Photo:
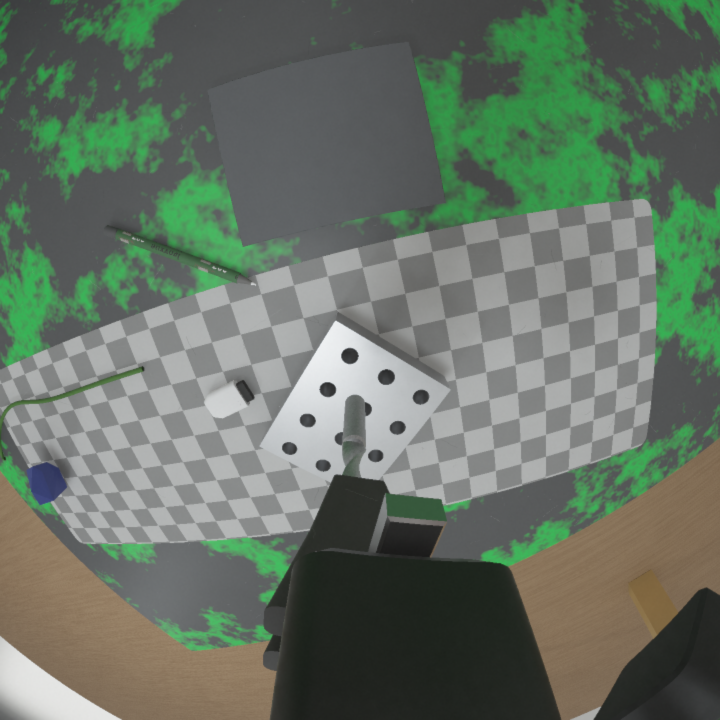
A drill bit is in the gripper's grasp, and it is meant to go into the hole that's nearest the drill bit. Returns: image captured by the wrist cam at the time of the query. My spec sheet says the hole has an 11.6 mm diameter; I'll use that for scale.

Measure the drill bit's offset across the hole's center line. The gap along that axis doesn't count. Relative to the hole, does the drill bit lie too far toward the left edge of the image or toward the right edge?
It lies too far toward the right edge.

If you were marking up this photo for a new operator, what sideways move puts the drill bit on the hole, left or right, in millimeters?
Left, 4.0 mm

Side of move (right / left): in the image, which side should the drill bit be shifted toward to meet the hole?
Left

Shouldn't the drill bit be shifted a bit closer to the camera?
Yes

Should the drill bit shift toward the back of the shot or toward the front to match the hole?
Toward the front
